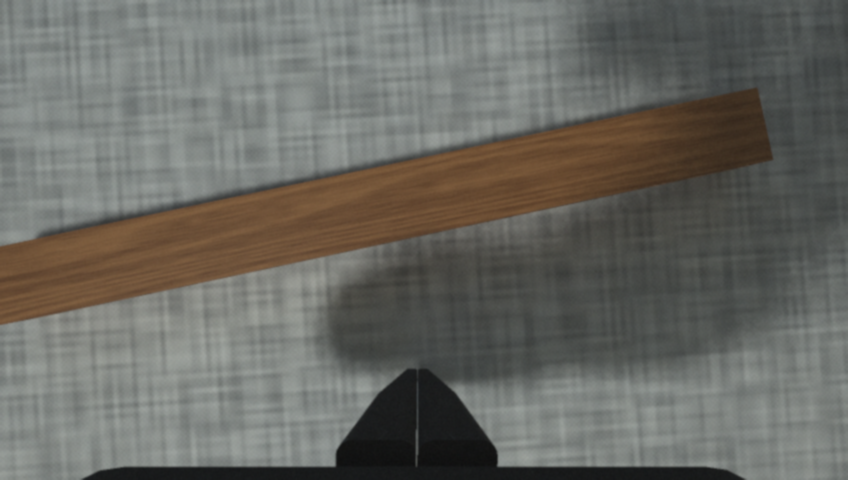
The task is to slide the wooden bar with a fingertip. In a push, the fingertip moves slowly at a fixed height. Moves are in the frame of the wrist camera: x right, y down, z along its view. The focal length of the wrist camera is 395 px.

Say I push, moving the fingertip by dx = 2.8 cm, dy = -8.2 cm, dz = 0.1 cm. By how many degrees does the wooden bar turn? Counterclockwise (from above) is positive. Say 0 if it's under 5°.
14
